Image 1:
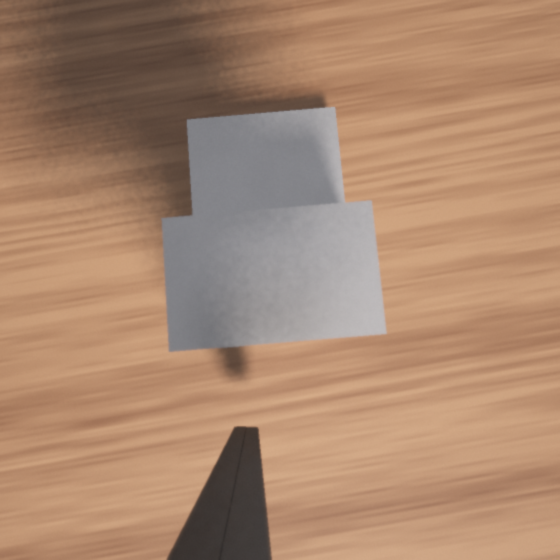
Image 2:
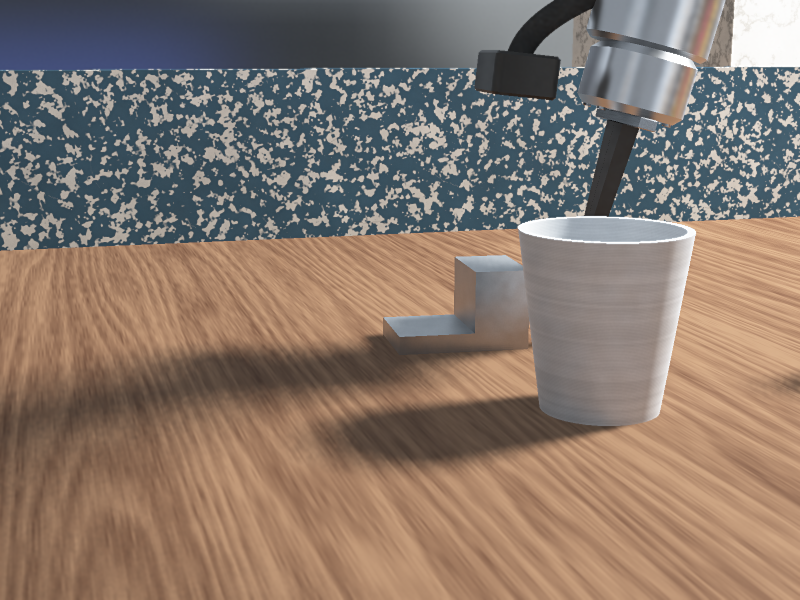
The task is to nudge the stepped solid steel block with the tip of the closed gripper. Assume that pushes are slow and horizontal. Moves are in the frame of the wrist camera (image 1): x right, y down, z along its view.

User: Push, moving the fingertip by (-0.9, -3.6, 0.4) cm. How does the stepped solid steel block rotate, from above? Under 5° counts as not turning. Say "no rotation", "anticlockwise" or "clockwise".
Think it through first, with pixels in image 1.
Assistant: The push goes from (246, 434) to (219, 307).
In image 1, it goes mostly up.
The center of mass is at (272, 256).
The push's line passes left of the center of mass.
Pushing up, left of the center of mass, turns it clockwise.
Answer: clockwise
